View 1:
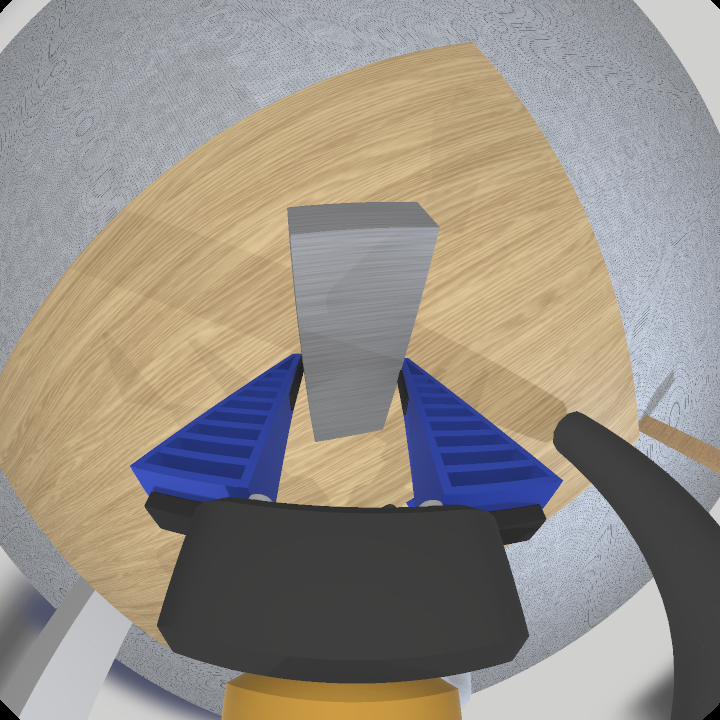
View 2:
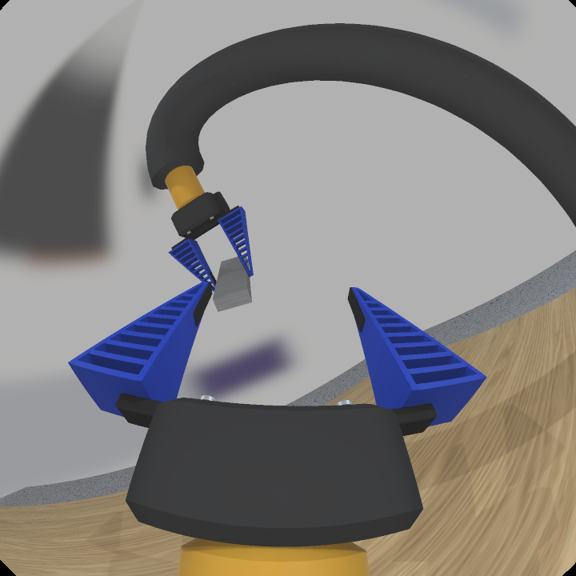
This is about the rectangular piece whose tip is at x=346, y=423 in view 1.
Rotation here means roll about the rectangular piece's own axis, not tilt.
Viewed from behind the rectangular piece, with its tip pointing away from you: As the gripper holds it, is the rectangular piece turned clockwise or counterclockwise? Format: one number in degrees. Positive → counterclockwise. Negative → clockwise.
14
